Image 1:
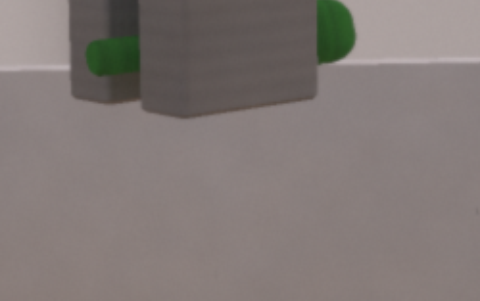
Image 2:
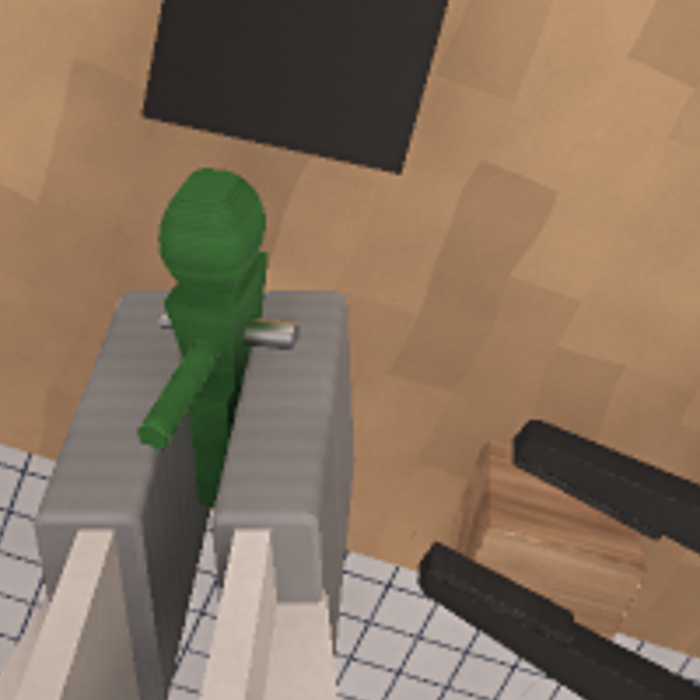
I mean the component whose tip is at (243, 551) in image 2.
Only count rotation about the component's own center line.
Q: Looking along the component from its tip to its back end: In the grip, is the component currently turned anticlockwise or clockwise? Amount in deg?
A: anticlockwise, 13°
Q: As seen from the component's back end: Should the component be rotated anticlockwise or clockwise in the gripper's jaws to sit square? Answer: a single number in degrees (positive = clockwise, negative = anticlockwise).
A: -13
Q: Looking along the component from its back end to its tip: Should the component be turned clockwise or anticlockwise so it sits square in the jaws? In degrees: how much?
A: anticlockwise, 13°
